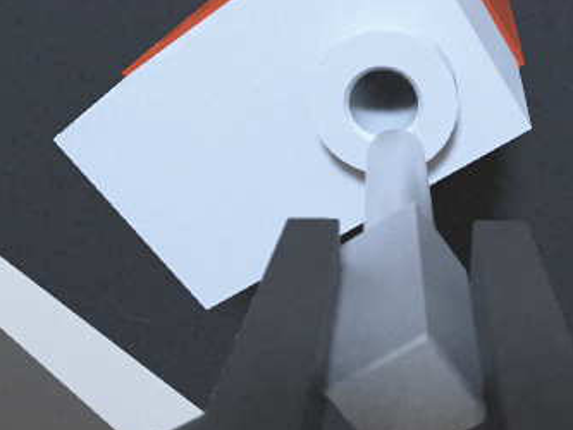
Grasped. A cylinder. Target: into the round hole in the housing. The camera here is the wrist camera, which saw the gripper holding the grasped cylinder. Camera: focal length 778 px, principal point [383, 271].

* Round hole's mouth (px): [383, 105]
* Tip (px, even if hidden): [395, 154]
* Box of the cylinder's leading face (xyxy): [371, 131, 419, 177]
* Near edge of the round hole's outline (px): [389, 71]
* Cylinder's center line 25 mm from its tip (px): [398, 212]
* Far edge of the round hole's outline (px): [376, 138]
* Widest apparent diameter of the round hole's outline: 70 px
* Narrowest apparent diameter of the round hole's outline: 67 px
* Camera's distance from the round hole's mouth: 16.2 cm
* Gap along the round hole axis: 15.7 mm
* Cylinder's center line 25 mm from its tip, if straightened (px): [385, 215]
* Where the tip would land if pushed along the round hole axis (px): [400, 124]
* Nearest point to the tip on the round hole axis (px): [376, 134]
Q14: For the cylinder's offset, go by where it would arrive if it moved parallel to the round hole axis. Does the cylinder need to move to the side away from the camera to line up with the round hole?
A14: No
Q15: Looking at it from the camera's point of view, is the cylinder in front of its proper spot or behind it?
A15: behind
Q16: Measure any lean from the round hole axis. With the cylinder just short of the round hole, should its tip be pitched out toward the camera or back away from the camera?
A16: Out toward the camera
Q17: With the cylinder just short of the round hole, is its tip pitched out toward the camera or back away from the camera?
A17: Back away from the camera
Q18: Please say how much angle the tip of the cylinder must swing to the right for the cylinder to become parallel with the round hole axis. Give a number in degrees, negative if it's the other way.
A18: +5
